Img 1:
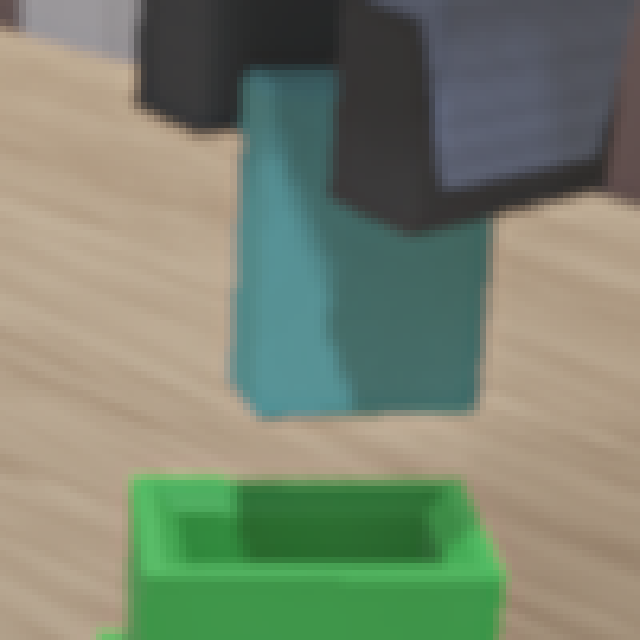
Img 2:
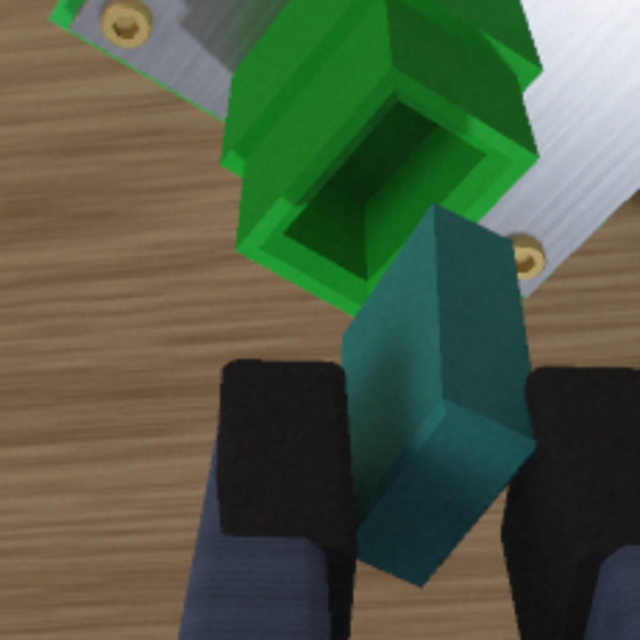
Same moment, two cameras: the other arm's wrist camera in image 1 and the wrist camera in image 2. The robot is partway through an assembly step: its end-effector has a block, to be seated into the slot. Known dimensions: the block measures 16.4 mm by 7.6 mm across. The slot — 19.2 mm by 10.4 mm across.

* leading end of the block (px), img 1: [352, 403]
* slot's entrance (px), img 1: [312, 524]
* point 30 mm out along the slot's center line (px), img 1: [342, 128]
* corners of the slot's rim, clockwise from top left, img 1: [176, 492], [428, 495], [453, 556], [187, 555]
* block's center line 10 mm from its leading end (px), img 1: [361, 266]
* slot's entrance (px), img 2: [383, 205]
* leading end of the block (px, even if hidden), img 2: [424, 284]
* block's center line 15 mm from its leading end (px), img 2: [429, 415]
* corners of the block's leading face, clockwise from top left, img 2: [435, 206], [502, 238], [414, 358], [351, 328]
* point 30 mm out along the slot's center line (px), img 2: [401, 465]
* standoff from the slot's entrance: 10.8 mm
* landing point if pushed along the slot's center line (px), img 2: [416, 207]
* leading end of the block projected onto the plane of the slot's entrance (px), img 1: [340, 540]
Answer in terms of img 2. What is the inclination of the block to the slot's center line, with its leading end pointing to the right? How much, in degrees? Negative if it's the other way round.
+3
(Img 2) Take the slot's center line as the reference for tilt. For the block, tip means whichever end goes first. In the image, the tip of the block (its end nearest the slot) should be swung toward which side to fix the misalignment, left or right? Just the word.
left
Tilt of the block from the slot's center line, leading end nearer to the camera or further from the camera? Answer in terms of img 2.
further
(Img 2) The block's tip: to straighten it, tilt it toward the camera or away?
Toward, by 2°.
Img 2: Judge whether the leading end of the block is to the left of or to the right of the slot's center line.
right
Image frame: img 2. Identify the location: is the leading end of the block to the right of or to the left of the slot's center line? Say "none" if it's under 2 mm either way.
right
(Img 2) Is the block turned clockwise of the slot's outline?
No.
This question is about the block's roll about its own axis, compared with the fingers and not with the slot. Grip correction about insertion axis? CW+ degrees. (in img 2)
-25°
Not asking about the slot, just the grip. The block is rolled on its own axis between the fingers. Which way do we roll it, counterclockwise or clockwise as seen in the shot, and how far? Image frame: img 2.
Counterclockwise, 25°
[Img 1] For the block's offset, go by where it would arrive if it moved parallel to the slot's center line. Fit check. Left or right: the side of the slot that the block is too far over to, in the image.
Right
